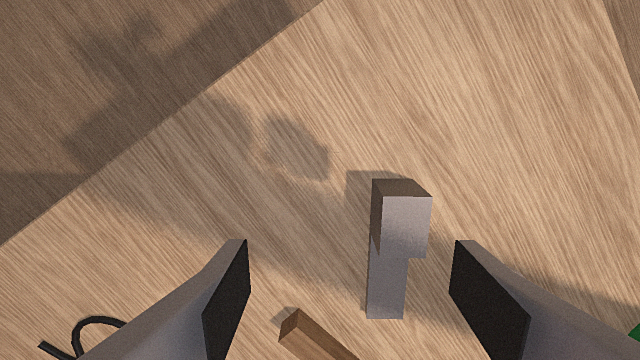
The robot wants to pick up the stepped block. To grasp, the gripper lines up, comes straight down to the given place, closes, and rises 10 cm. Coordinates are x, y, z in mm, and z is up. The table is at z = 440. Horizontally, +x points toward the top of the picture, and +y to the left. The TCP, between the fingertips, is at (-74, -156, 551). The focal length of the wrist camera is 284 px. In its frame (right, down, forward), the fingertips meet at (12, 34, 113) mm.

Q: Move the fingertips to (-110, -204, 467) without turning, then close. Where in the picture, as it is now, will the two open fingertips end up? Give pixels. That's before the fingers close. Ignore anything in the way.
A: (349, 245) and (462, 245)

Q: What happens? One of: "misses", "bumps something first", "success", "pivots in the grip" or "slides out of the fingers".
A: success
